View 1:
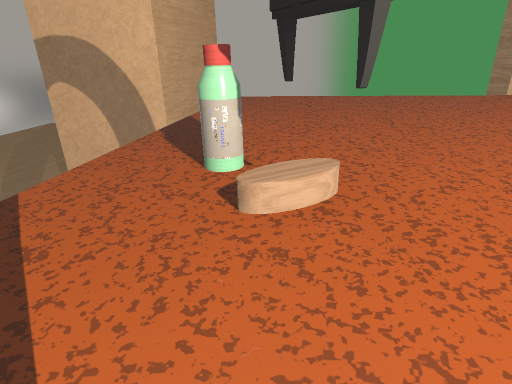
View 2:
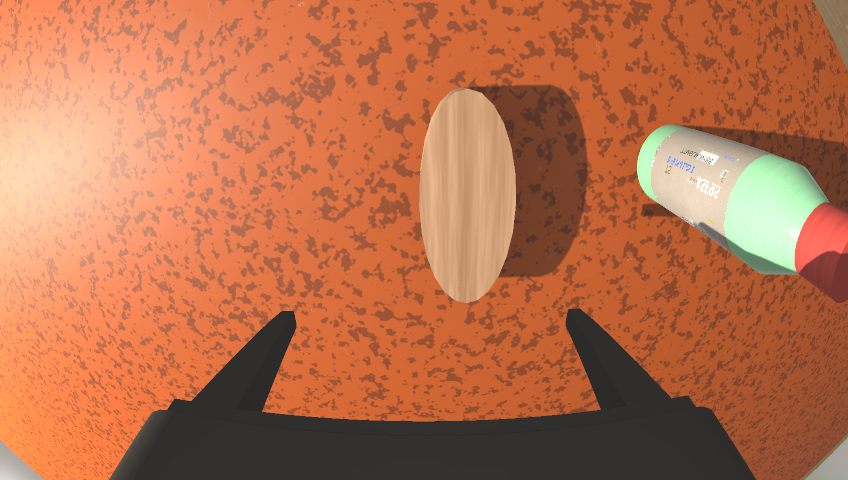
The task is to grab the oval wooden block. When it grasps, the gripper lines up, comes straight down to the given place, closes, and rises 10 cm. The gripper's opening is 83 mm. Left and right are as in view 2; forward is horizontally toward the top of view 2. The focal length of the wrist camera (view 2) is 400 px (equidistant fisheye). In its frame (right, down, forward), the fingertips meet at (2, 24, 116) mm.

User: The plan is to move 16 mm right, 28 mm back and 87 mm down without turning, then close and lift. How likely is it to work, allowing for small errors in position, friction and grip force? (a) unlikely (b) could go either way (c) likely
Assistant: b

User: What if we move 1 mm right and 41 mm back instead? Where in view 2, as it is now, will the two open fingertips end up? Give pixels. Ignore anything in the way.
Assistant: (317, 410) and (546, 408)

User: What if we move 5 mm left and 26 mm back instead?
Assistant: (294, 379) and (538, 379)

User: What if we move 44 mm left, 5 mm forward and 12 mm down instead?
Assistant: (192, 279) and (423, 283)

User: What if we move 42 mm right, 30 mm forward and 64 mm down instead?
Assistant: (432, 172) and (618, 176)

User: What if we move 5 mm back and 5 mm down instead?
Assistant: (302, 321) and (559, 319)

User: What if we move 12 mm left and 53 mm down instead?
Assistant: (304, 248) and (500, 246)

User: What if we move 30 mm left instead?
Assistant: (211, 312) and (468, 318)

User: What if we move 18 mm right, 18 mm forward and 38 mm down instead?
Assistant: (366, 219) and (587, 218)
